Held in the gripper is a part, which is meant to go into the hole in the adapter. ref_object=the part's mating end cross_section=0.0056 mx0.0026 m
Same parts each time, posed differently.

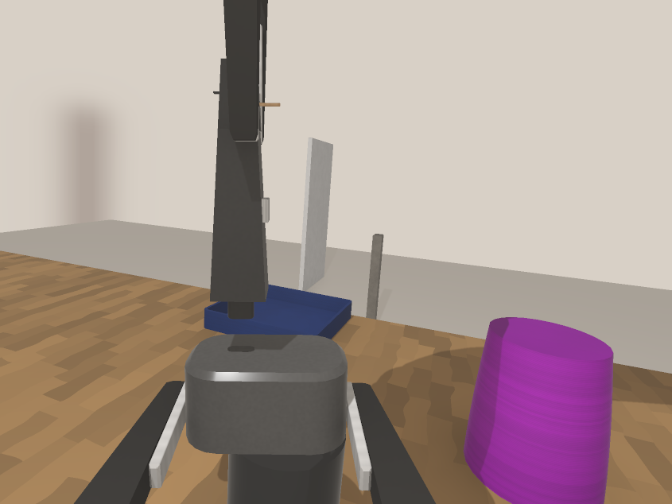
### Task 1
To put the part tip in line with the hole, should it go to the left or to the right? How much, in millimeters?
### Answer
0.0 mm

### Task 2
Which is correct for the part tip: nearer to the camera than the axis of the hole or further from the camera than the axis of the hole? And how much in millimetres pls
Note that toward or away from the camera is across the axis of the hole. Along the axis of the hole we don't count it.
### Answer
0.0 mm

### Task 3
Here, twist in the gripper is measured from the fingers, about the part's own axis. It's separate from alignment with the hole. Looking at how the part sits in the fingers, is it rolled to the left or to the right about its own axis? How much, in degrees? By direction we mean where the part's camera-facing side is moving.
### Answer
0.0 deg

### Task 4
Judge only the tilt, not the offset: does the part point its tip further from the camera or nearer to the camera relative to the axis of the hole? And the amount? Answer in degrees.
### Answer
0.0 deg

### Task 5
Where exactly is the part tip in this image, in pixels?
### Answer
[241, 317]

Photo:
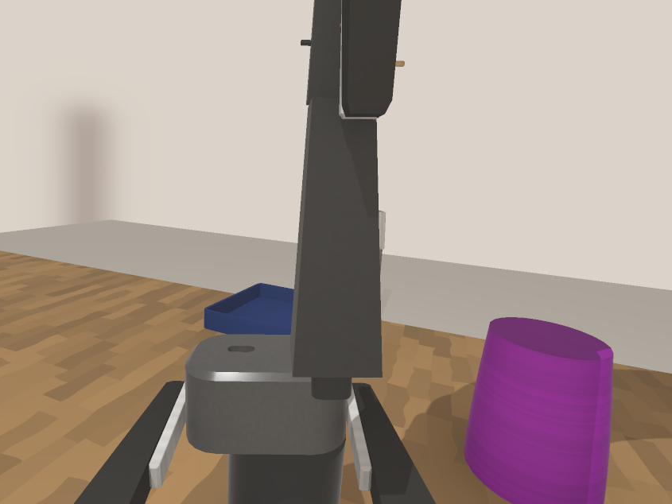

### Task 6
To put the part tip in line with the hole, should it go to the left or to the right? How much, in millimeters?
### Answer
Left, 15.0 mm

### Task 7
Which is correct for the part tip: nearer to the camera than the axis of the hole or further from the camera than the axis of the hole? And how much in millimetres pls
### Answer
Nearer, 31.6 mm

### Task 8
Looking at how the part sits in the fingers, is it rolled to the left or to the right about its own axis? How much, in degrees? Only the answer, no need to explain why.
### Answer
0.0 deg

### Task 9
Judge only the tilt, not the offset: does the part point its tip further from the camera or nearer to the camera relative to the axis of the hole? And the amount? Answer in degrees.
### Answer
Nearer, 1.7 deg

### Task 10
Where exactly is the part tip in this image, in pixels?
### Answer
[330, 394]

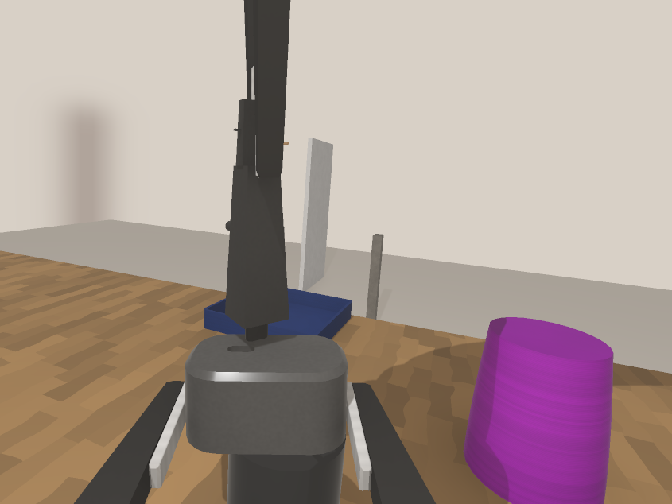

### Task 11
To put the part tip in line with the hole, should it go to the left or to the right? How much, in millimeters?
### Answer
Left, 3.4 mm

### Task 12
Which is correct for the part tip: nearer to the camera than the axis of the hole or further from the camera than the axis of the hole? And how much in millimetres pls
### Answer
Further, 5.1 mm

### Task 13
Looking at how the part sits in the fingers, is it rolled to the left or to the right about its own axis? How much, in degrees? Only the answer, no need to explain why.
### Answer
Right, 21.5 deg

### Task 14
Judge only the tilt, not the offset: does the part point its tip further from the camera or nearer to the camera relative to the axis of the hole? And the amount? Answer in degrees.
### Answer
0.0 deg

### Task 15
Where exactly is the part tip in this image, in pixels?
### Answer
[256, 337]

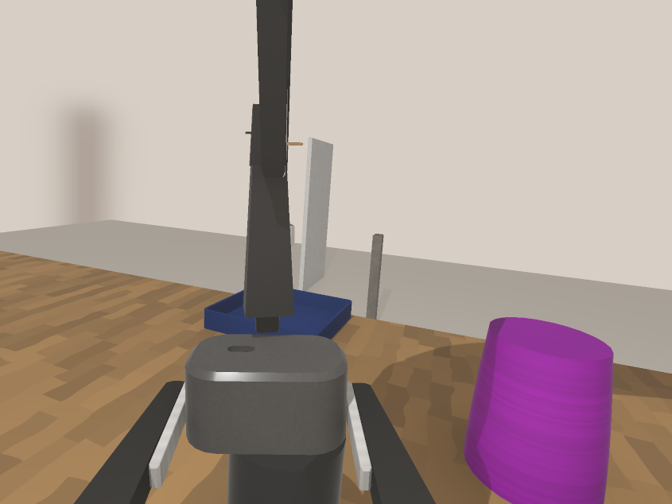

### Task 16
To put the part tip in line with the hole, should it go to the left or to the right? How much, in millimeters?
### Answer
Left, 6.0 mm

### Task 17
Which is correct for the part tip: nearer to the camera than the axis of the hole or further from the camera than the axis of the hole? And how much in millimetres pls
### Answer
Further, 9.0 mm

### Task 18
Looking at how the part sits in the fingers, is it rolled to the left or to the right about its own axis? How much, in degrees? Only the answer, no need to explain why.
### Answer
Right, 10.8 deg

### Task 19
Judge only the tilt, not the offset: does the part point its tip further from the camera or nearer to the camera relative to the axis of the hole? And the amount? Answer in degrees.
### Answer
Nearer, 2.0 deg

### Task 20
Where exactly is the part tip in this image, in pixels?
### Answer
[267, 330]

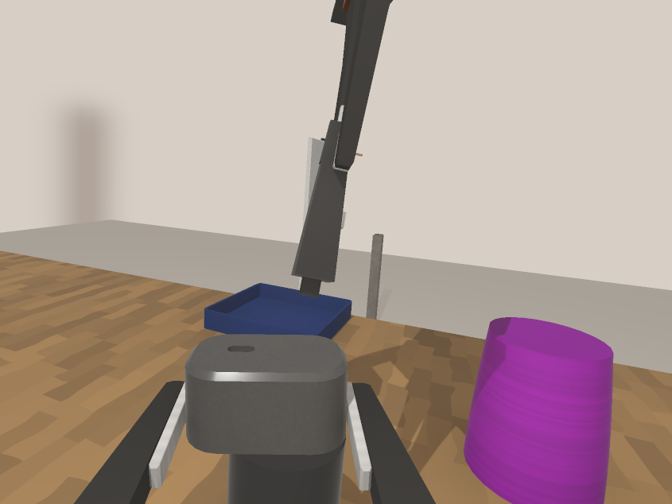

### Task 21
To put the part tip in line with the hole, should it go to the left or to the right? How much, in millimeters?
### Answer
Left, 16.3 mm

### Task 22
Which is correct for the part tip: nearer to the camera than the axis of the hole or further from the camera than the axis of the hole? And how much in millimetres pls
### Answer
Further, 26.2 mm

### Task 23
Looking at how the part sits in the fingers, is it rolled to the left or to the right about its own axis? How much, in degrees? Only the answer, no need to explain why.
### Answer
0.0 deg

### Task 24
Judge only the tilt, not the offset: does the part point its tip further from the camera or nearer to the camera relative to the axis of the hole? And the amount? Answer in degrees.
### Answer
Nearer, 17.9 deg

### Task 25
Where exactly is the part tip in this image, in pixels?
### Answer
[308, 296]

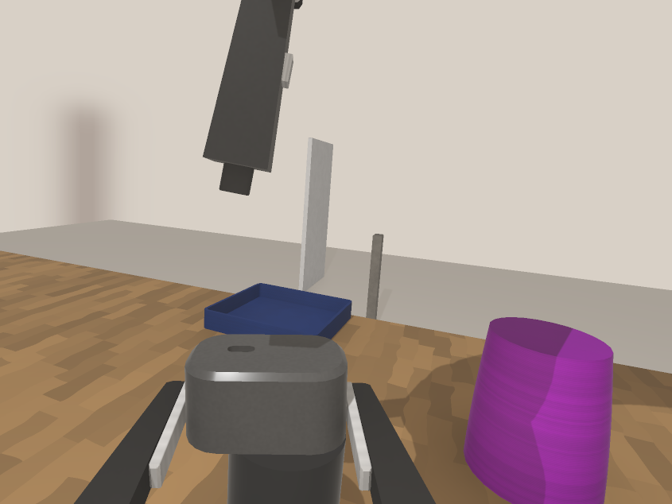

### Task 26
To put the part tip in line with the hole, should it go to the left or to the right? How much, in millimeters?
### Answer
Right, 1.2 mm

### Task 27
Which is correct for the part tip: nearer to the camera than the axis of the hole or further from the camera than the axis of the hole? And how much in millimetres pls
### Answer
Nearer, 9.7 mm

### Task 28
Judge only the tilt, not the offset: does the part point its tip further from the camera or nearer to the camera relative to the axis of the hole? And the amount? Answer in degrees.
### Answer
Nearer, 1.6 deg

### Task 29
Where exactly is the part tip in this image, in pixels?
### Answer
[234, 192]

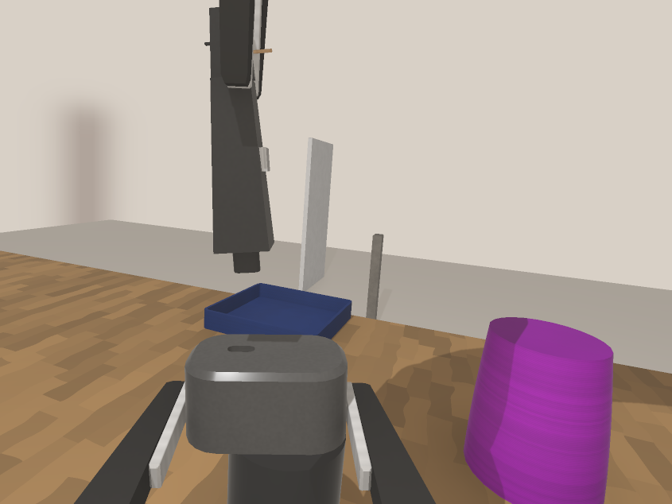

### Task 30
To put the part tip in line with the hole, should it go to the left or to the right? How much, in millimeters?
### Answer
Left, 1.4 mm

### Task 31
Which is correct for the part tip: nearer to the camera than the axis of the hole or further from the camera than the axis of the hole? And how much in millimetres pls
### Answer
Nearer, 0.2 mm

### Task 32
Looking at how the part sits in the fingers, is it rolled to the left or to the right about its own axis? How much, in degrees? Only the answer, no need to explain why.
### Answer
0.0 deg

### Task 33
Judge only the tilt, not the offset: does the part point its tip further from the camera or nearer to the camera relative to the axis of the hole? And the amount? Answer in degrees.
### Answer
Nearer, 1.1 deg

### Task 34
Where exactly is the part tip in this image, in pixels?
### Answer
[247, 271]
